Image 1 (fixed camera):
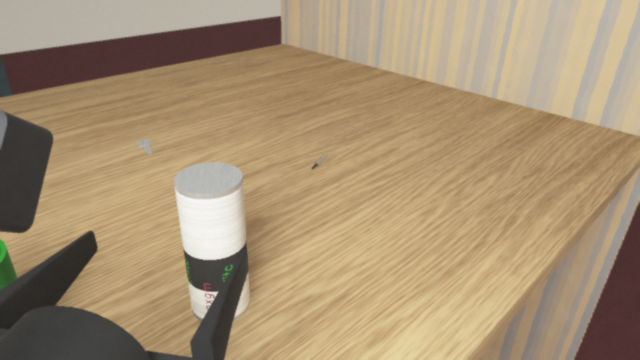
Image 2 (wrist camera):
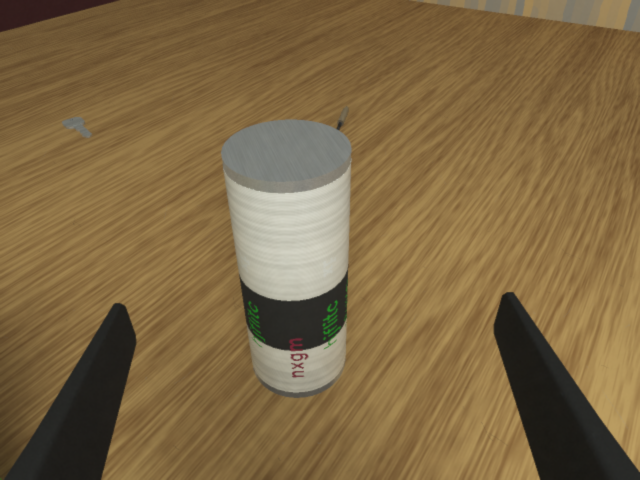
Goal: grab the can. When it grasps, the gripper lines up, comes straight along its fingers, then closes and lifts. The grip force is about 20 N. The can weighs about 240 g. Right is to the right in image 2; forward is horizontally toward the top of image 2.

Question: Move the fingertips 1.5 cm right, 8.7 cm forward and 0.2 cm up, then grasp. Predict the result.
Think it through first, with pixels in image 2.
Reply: Open fingertips: [232, 152] and [477, 146]
Their height above the table: 13.6 cm
Way in: a finger hits the can at [230, 167].
Answer: A finger hits the can on the way in.
